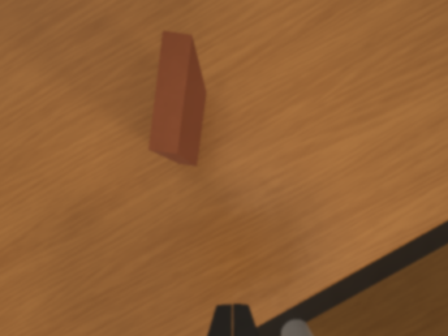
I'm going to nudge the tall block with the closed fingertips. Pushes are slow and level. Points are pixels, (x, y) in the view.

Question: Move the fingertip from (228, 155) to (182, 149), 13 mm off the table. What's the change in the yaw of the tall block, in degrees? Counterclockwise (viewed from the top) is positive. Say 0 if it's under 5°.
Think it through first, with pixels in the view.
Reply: In the view, it goes mostly left.
The center of mass is at (183, 114). Projected to the push's height, it's at (190, 125).
The push's line passes below the center of mass.
Pushing left, below the center of mass, turns it clockwise.
Answer: -32
